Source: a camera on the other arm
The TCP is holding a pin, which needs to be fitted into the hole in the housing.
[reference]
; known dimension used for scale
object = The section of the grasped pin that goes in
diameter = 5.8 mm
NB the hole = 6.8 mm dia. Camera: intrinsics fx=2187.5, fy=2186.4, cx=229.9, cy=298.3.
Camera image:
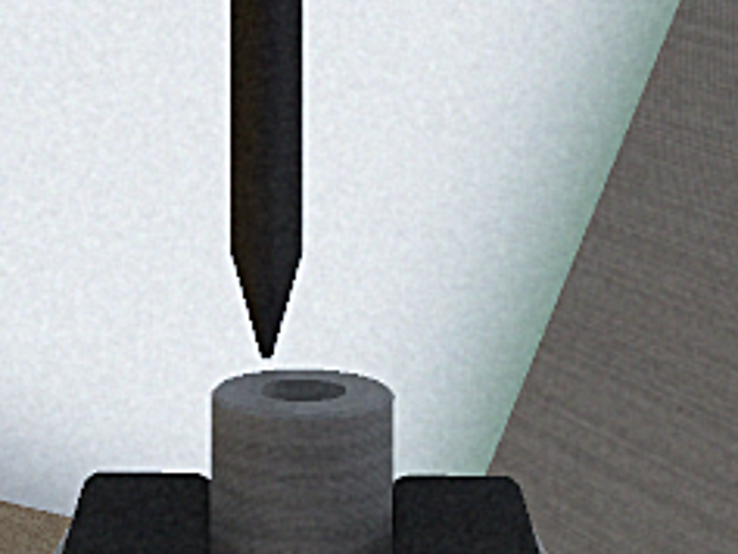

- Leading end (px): [266, 358]
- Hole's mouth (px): [302, 390]
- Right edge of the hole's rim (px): [346, 390]
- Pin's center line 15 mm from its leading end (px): [266, 175]
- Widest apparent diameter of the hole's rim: 88 px
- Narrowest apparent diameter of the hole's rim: 23 px
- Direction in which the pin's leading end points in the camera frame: [0.00, 0.98, 0.21]
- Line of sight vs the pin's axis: 76°
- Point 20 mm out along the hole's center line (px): [304, 131]
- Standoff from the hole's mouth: 0.2 mm
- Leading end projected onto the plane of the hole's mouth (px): [266, 361]
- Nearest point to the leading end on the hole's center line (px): [302, 387]
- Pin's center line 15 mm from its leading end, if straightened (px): [267, 175]
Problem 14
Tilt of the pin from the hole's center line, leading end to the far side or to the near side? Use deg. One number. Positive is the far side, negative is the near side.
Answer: 0
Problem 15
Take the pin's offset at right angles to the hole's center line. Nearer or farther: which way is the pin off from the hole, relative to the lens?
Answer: Farther
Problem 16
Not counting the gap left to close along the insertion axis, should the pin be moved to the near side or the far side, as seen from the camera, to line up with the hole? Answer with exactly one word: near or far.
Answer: near
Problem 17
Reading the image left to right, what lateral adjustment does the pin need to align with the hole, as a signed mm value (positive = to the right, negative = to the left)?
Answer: +2.8 mm
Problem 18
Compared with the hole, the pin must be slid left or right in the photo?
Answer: Right
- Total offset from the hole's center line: 9.5 mm
